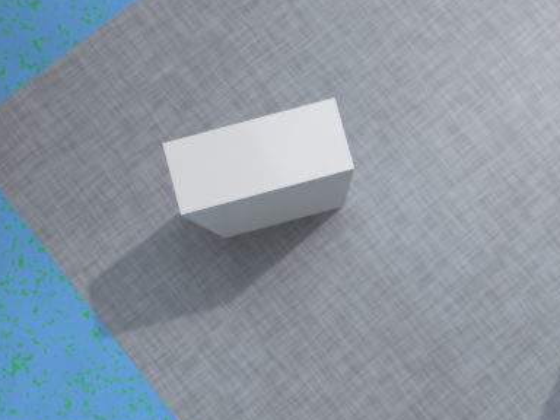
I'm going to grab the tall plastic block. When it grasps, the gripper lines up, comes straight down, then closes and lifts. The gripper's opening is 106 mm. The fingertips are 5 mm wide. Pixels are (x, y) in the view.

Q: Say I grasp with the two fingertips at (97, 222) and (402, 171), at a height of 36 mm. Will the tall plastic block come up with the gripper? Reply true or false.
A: true
